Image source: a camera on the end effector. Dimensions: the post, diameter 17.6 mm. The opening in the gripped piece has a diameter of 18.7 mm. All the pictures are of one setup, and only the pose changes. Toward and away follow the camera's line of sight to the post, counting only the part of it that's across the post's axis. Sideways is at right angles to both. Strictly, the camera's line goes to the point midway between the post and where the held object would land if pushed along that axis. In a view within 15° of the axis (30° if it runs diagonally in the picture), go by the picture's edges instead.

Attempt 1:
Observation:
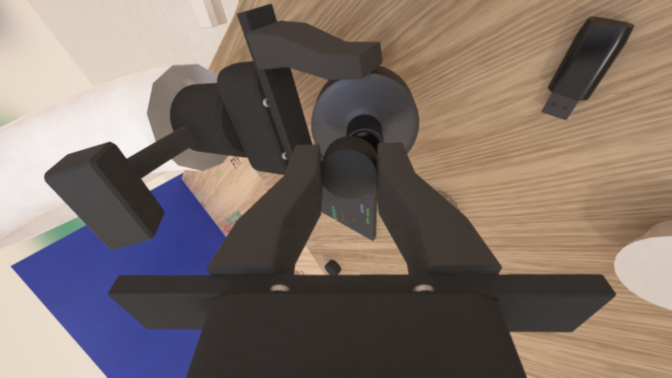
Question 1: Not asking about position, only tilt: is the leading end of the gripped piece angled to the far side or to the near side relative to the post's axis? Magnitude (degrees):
1 degree to the far side
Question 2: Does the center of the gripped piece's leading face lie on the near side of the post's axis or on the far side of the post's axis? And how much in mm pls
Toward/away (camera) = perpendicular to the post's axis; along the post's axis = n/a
0 mm
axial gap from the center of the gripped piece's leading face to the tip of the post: 12 mm

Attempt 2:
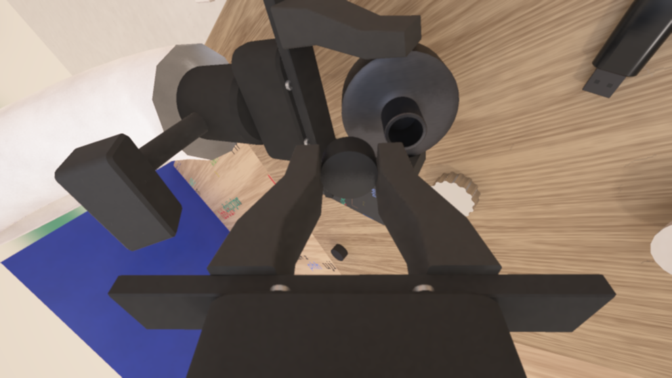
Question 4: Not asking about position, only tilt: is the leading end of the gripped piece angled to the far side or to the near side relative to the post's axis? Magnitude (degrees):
3 degrees to the far side
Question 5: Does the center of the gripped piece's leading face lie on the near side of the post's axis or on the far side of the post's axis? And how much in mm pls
4 mm to the far side
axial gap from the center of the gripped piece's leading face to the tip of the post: 7 mm

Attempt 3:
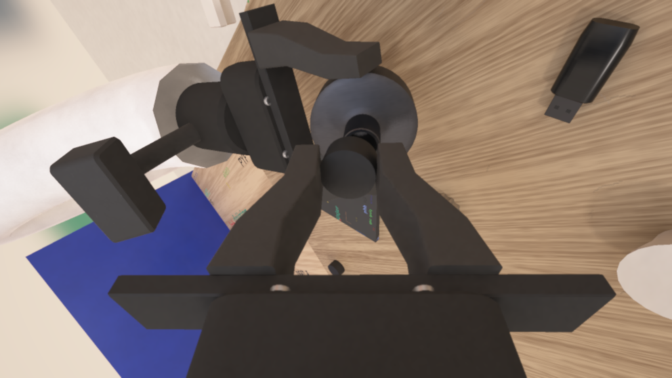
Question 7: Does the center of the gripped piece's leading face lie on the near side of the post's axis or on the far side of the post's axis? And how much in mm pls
0 mm
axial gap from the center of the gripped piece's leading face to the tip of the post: 12 mm

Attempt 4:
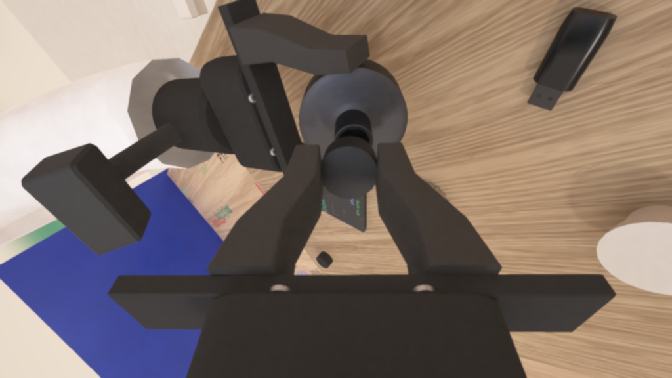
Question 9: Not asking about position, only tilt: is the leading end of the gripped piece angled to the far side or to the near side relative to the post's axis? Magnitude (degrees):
10 degrees to the far side
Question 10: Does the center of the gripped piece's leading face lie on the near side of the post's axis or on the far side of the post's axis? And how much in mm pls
2 mm to the far side
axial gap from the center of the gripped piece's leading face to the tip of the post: 12 mm

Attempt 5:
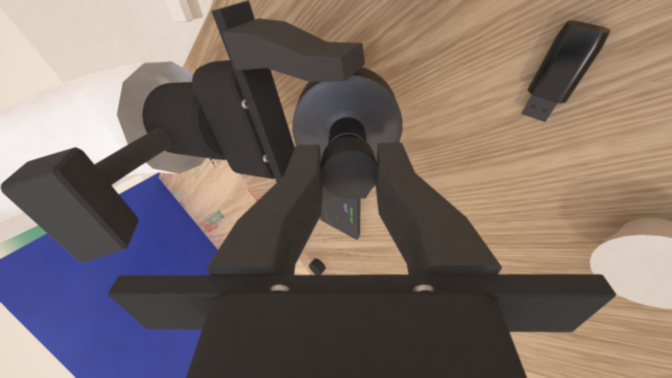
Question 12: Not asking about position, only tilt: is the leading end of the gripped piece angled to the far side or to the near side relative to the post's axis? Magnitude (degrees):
1 degree to the far side
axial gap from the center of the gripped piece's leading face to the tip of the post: 7 mm

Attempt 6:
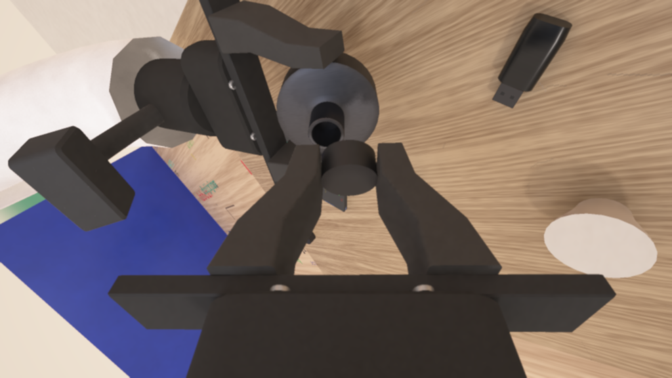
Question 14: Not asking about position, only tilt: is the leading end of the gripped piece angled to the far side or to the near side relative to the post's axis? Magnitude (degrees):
15 degrees to the near side
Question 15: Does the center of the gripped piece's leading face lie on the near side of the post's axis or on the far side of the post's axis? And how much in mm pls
4 mm to the near side
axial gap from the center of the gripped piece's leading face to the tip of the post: 23 mm

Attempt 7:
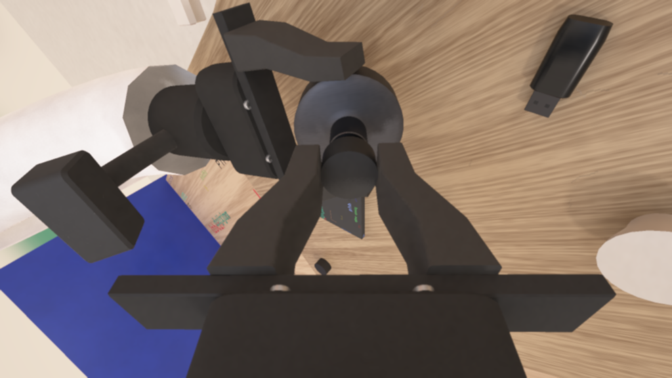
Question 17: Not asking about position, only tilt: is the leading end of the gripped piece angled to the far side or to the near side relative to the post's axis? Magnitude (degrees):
0 degrees
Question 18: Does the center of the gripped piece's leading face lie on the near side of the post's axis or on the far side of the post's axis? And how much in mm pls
0 mm
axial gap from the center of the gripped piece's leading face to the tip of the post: 8 mm

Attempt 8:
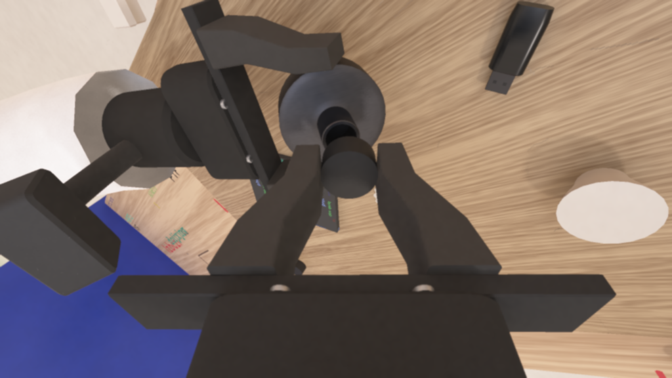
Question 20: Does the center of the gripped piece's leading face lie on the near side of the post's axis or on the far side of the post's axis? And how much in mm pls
3 mm to the far side
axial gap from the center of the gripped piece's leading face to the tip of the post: 14 mm
